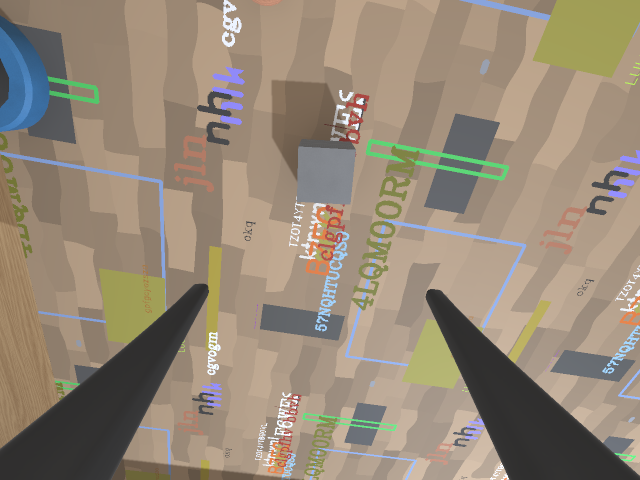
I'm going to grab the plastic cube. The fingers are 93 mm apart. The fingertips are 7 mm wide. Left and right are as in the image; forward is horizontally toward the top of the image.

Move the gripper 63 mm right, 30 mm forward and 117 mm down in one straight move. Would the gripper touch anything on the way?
No
